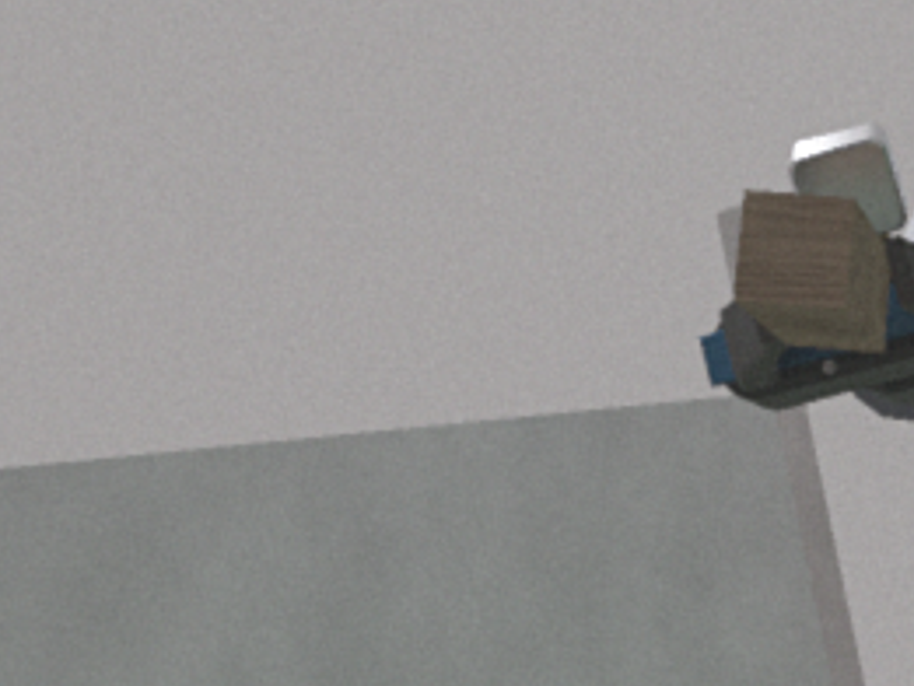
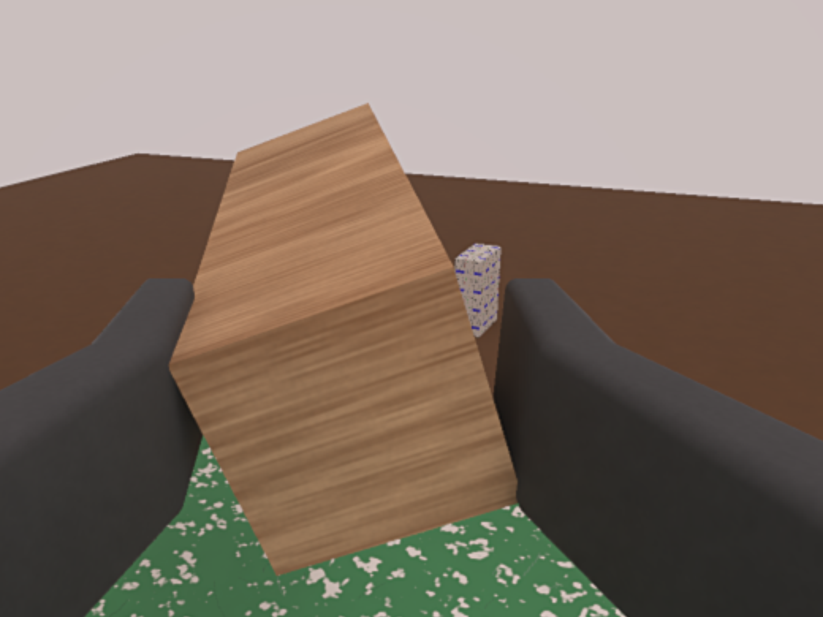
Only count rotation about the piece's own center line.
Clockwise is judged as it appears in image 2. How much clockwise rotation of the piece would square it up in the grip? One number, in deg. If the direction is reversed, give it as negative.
20
